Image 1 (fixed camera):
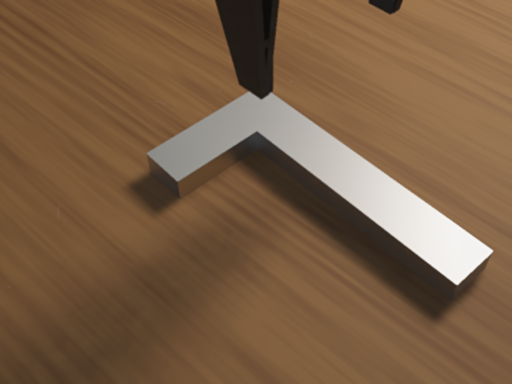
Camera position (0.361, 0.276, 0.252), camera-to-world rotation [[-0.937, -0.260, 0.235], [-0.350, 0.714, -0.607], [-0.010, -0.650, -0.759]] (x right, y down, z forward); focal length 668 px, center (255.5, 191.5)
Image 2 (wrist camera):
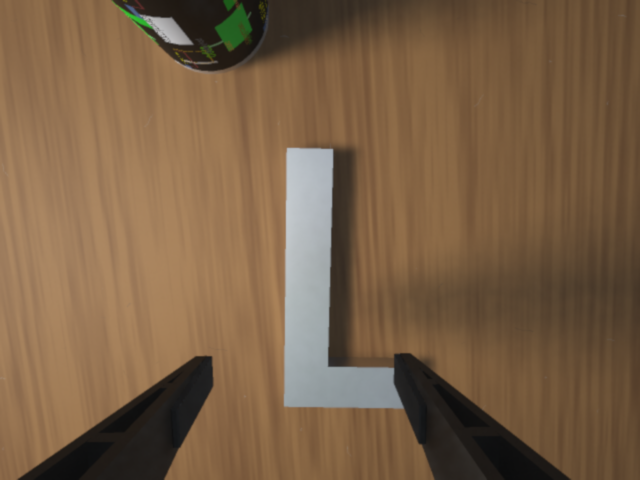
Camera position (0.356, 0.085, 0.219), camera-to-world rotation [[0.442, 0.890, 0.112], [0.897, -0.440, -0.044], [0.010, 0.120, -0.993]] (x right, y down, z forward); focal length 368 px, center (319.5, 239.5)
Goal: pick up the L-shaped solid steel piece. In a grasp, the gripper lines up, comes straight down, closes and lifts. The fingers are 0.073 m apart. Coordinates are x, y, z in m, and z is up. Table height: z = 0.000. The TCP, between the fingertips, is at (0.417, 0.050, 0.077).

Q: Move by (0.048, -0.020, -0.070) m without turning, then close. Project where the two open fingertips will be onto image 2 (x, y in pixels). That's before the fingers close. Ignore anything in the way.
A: (253, 397) and (372, 395)

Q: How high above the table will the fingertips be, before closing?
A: 0.007 m

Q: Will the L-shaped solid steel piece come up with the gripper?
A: No.

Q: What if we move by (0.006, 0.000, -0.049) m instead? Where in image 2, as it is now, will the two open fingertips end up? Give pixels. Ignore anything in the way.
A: (244, 336) and (379, 334)

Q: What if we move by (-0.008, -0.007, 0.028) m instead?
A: (158, 399) and (381, 396)
